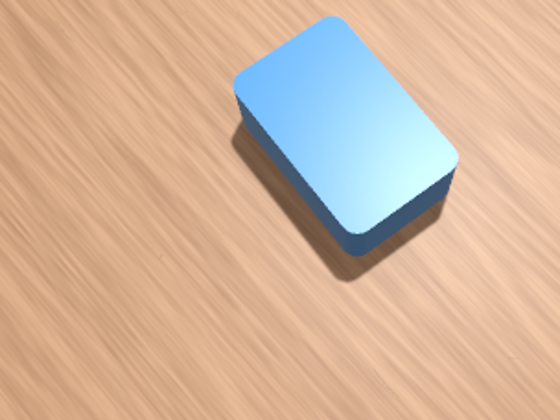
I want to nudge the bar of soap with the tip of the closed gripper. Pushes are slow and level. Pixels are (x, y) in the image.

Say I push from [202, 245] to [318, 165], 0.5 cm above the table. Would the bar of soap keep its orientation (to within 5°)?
Yes
